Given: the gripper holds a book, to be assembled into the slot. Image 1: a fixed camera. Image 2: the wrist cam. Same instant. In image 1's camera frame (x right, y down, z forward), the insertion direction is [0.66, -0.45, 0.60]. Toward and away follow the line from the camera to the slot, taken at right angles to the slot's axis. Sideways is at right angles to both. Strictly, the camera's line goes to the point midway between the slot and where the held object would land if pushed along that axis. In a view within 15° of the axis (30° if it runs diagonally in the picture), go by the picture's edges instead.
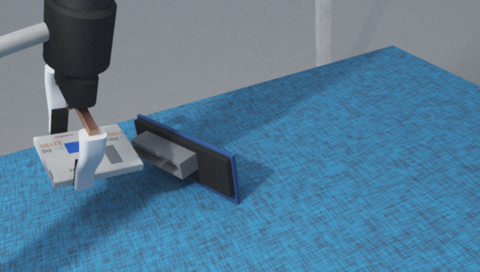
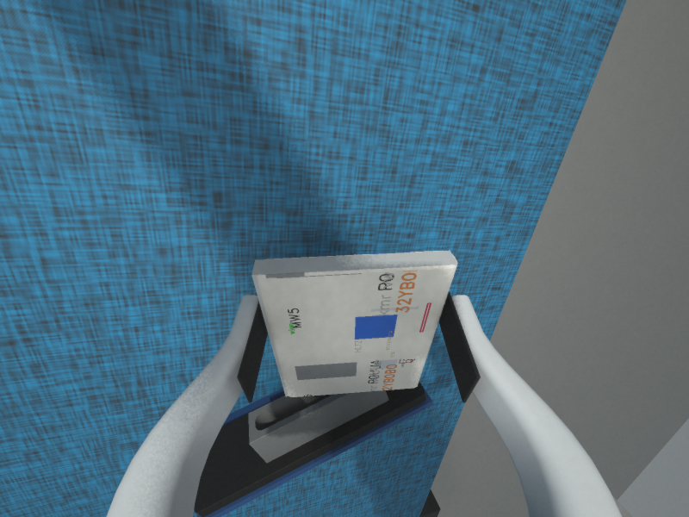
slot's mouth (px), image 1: [155, 159]
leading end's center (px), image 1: [129, 145]
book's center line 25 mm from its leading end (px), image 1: [106, 150]
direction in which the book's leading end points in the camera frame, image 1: [0.82, -0.17, 0.55]
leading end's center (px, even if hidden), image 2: [352, 384]
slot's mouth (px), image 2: [313, 395]
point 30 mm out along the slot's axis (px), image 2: [293, 362]
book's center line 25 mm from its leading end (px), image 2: [353, 358]
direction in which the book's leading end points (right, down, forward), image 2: [0.00, 0.76, 0.65]
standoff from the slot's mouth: 12 mm
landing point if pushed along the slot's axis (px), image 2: [358, 397]
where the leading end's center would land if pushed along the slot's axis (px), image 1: [138, 140]
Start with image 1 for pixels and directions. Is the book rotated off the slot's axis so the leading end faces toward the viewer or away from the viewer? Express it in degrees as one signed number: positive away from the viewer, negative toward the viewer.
-3.0
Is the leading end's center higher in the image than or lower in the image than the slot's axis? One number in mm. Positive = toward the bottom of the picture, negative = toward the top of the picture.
-26
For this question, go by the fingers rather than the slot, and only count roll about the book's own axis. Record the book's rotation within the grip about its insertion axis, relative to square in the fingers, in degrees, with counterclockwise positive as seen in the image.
+4.3°
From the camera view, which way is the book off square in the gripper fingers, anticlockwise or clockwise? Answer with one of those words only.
anticlockwise
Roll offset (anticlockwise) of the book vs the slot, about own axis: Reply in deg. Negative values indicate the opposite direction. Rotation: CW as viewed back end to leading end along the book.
-15.3
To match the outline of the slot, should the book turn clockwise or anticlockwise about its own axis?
anticlockwise
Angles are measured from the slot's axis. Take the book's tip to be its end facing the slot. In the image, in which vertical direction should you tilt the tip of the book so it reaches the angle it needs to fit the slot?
Up
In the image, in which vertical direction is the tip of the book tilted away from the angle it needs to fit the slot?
Down
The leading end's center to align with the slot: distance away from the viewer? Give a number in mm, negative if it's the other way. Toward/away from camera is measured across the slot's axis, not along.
-11
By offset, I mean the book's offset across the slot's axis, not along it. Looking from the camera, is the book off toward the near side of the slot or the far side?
Far side
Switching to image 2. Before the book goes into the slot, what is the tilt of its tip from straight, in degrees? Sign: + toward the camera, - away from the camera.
-15.1°
